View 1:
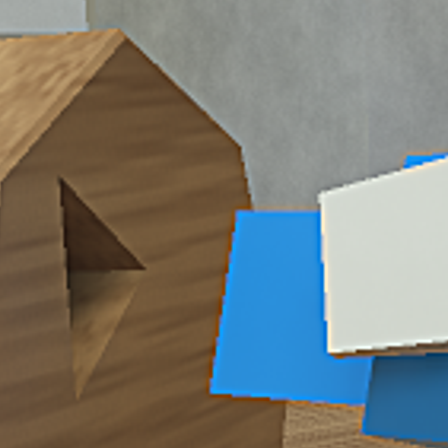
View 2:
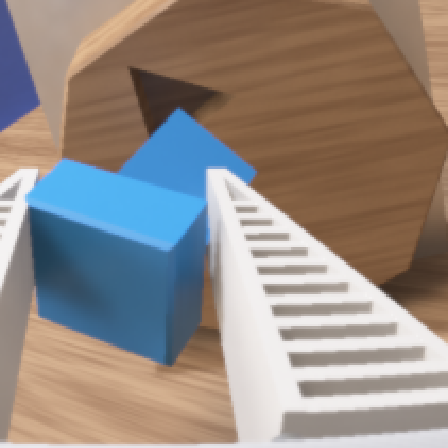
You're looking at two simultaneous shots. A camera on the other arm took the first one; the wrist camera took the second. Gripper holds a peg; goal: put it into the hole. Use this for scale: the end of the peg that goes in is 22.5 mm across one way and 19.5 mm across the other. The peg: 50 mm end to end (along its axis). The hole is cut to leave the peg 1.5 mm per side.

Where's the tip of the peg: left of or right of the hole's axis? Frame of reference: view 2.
Right
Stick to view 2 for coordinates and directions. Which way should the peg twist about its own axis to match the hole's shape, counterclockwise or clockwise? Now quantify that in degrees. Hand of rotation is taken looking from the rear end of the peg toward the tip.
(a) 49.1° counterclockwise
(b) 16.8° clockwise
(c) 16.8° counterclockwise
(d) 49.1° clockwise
c
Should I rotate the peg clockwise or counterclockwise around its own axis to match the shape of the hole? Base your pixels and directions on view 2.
Counterclockwise
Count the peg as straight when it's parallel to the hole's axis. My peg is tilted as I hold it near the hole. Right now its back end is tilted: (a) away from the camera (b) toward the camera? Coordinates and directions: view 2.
a
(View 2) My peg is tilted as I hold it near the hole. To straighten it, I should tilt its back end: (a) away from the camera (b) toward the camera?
b
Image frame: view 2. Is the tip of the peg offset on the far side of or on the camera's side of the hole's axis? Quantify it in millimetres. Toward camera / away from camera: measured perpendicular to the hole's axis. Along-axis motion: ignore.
Far side, 2.6 mm
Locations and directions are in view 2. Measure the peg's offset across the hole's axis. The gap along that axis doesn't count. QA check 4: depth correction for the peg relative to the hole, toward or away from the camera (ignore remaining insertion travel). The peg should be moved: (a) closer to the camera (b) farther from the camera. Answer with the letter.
a
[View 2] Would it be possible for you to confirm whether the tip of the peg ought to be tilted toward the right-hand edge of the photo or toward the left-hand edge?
It ought to be tilted toward the left-hand edge.
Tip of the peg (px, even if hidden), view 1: (252, 311)
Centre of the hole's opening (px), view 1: (95, 282)
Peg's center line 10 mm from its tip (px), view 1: (309, 313)
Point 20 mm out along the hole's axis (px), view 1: (240, 278)
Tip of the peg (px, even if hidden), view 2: (205, 154)
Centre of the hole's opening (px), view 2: (173, 109)
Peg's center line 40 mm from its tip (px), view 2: (122, 256)
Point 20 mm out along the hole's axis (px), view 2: (169, 144)
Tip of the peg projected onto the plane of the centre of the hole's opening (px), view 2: (206, 121)
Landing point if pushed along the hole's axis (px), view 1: (121, 315)
